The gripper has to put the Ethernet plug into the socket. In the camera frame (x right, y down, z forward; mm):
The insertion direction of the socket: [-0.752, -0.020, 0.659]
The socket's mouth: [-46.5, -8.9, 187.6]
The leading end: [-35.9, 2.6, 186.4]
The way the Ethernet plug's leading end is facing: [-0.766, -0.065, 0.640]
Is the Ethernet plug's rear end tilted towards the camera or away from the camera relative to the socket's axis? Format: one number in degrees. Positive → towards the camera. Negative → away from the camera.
-1
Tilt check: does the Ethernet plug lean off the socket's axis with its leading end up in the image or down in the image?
Up
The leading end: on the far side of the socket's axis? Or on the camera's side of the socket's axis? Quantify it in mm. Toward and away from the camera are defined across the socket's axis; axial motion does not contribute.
Far side, 6 mm
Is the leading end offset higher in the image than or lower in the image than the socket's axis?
Lower
